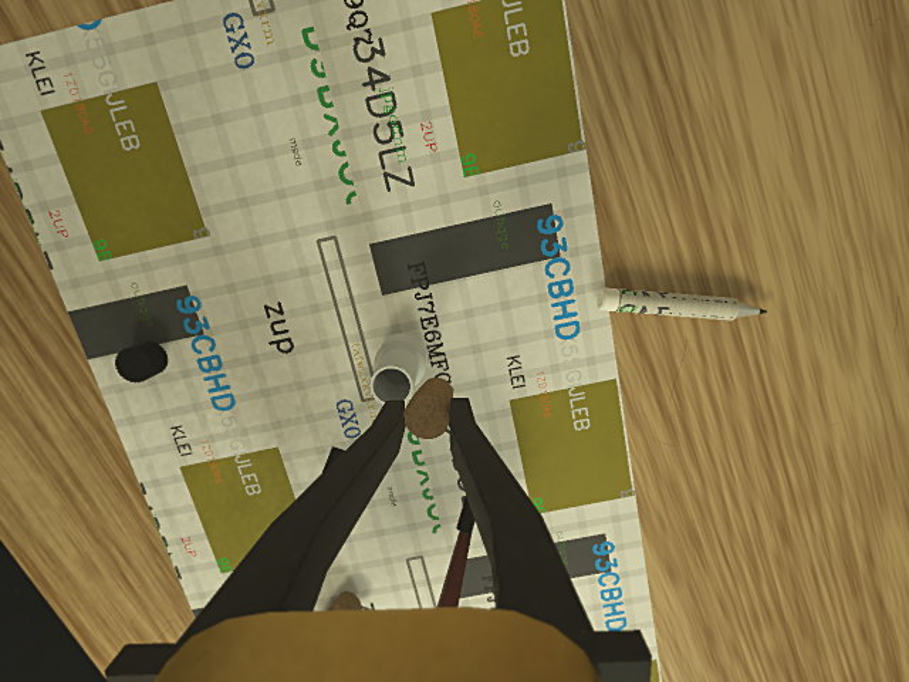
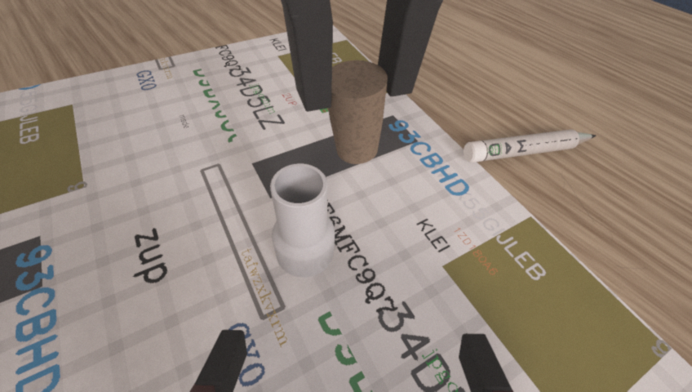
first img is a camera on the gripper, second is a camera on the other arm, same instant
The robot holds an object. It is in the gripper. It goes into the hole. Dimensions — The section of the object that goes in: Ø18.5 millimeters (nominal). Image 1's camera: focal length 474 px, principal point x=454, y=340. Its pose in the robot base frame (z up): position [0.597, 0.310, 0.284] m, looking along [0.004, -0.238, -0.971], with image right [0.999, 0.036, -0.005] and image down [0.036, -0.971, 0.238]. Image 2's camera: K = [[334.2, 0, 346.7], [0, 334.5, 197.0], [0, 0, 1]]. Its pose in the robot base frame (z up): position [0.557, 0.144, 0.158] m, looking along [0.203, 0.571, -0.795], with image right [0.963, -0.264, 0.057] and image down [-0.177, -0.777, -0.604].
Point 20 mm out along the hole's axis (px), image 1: x=385, y=400
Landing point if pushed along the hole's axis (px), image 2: x=354, y=170
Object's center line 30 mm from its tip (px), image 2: x=355, y=80
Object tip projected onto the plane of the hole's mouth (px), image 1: x=437, y=384
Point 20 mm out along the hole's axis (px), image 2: x=295, y=147
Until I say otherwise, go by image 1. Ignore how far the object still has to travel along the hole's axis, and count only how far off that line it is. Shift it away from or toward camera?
Away
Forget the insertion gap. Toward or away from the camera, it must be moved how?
Away from the camera
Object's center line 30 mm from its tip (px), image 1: x=426, y=416
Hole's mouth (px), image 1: x=391, y=386
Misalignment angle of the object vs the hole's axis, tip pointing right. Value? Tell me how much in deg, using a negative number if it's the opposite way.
5.6
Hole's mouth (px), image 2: x=299, y=183
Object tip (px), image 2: x=357, y=148
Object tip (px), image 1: x=436, y=392
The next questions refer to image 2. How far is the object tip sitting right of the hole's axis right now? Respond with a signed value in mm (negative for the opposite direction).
22
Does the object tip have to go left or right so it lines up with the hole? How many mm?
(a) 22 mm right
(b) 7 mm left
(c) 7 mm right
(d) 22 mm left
d
